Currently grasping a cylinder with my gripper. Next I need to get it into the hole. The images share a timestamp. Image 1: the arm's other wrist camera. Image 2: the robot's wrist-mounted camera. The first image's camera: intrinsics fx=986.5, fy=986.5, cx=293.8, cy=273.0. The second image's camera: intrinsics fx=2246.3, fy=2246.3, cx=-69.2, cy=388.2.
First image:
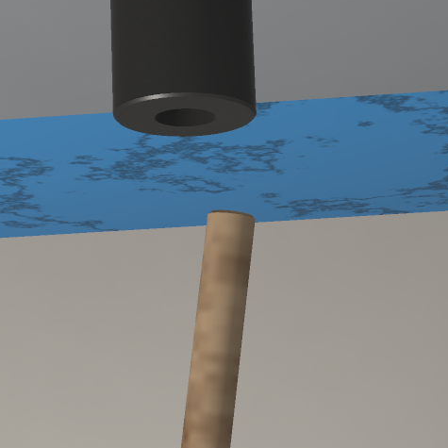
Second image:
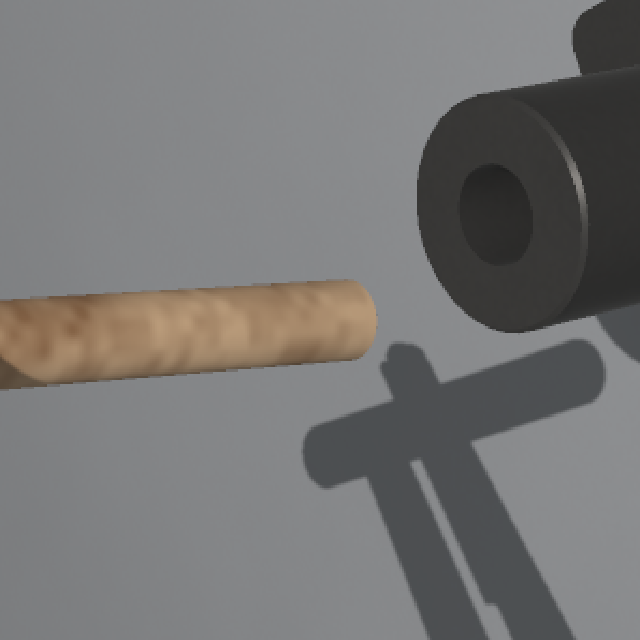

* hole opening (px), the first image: (185, 117)
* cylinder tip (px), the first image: (231, 214)
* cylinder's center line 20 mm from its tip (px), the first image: (215, 358)
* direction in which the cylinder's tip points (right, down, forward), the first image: [0.10, -0.99, 0.11]
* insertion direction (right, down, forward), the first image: [-0.05, -0.99, 0.13]
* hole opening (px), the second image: (495, 215)
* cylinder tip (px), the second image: (352, 319)
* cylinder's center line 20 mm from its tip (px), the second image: (160, 333)
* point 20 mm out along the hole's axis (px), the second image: (307, 256)
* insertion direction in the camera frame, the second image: [0.86, -0.20, 0.46]
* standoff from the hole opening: 0.0147 m
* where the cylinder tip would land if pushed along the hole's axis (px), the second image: (485, 287)
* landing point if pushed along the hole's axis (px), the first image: (227, 111)
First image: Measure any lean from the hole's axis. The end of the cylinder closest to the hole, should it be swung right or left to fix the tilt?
It should be swung left.
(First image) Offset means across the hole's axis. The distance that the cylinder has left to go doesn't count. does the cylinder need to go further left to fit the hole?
yes
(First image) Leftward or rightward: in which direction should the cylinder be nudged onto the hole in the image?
Leftward
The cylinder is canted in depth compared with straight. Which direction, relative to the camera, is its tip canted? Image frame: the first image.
Toward the camera
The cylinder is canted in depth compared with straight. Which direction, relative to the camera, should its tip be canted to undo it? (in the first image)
Away from the camera
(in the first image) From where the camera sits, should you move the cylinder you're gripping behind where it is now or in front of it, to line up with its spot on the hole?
Behind
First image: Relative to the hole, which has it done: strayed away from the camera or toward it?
toward
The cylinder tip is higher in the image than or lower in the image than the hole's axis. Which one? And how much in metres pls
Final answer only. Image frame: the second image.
0.0058 m lower
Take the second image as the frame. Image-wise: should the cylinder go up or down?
Up
